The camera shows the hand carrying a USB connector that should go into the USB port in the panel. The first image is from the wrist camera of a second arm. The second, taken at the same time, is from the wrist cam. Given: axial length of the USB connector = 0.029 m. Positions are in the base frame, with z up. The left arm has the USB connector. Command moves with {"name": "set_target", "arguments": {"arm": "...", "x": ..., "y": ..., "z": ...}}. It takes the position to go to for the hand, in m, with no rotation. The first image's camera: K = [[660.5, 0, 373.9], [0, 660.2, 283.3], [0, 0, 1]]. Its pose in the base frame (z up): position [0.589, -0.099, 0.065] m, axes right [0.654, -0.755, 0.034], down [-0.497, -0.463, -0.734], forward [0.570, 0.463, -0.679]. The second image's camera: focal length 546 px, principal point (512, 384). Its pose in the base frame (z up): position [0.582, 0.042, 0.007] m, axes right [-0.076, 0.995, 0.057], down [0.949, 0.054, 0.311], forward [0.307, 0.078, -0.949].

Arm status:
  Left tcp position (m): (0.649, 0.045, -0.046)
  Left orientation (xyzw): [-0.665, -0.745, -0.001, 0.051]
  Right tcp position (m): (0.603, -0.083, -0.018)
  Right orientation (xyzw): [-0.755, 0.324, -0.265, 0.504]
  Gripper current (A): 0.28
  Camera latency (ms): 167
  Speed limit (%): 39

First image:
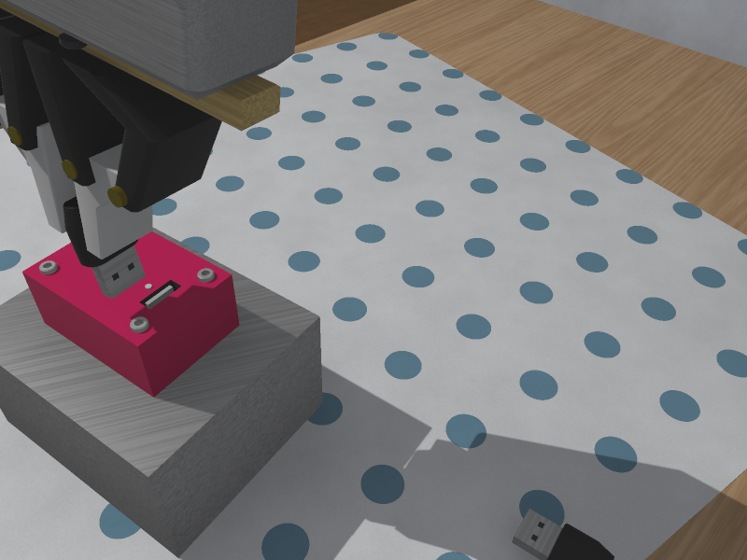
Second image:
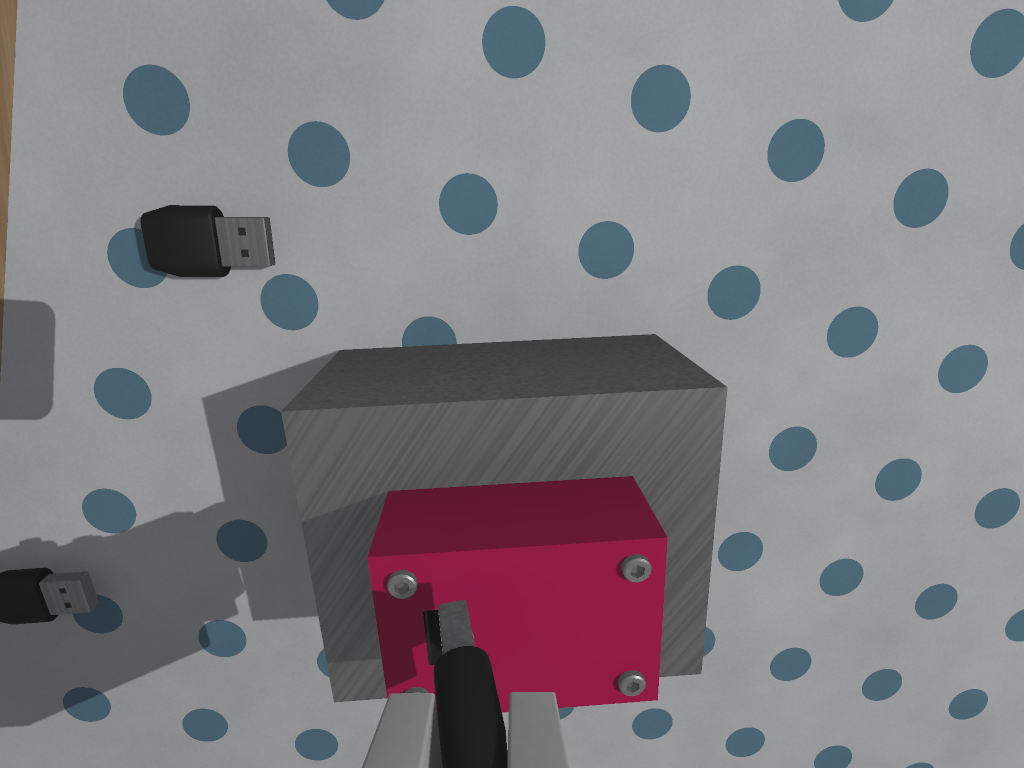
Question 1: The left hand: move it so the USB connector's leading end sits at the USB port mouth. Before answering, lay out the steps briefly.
Now at (0.649, 0.045, -0.046)
Move by (0.009, -0.003, -0.008)
x: 0.649 + 0.009 = 0.658
y: 0.045 - 0.003 = 0.042
z: -0.046 - 0.008 = -0.054
Answer: {"name": "set_target", "arguments": {"arm": "left", "x": 0.658, "y": 0.042, "z": -0.054}}

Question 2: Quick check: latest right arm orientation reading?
[-0.755, 0.324, -0.265, 0.504]

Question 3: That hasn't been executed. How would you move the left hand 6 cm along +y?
{"name": "set_target", "arguments": {"arm": "left", "x": 0.649, "y": 0.105, "z": -0.046}}
